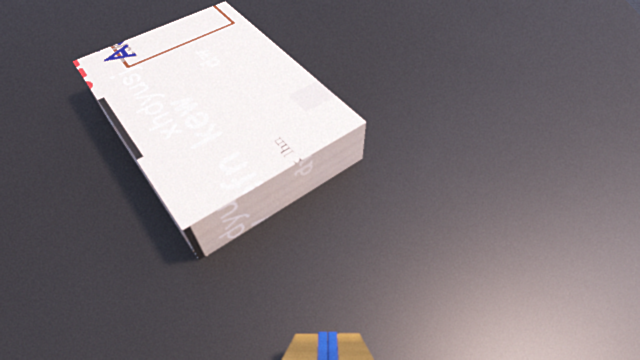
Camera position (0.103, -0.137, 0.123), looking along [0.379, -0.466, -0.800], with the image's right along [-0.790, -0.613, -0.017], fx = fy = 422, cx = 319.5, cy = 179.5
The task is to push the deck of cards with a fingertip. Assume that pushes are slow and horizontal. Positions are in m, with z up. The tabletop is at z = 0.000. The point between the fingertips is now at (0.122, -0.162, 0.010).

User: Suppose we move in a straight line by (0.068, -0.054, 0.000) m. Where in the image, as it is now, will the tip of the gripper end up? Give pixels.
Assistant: (270, 115)

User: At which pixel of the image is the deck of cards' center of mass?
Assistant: (214, 108)

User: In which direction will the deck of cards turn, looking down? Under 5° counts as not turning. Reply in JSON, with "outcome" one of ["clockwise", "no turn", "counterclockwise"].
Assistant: {"outcome": "counterclockwise"}

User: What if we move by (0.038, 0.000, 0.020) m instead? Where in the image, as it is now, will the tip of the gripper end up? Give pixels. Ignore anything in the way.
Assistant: (208, 229)
